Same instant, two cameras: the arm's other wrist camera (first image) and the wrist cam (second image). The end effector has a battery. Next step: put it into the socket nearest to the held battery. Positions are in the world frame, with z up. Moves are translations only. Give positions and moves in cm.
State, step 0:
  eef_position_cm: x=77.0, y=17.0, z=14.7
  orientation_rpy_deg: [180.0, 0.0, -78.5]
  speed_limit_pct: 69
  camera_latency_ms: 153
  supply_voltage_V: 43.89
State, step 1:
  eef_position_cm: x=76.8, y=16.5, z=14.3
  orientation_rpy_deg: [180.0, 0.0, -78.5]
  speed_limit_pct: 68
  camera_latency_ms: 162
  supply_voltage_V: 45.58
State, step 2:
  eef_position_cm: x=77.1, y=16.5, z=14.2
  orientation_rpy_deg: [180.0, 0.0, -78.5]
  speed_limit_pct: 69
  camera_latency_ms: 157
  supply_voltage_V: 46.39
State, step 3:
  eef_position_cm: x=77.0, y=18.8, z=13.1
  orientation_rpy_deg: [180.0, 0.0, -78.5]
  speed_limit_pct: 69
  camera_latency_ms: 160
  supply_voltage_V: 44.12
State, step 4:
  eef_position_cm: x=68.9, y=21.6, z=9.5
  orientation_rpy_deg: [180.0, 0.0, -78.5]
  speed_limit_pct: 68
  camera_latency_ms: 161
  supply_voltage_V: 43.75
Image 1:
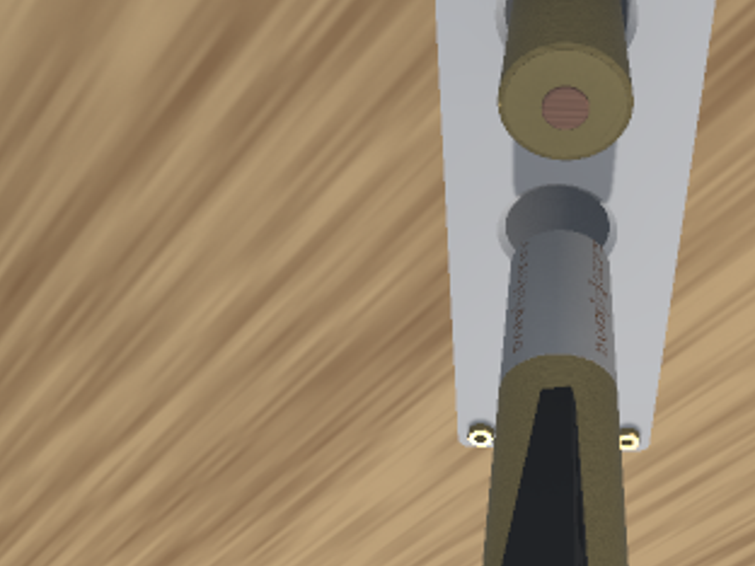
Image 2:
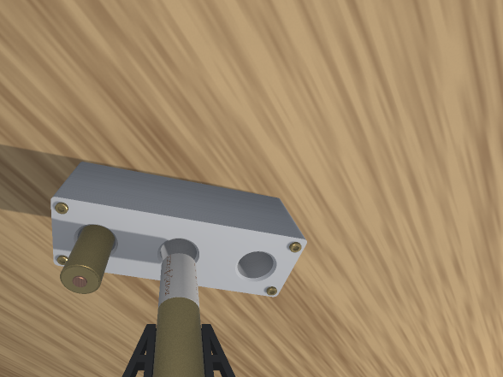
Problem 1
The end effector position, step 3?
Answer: x=77.0, y=18.8, z=13.1
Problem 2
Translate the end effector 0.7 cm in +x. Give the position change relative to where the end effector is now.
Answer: x=0.7, y=0.0, z=0.0
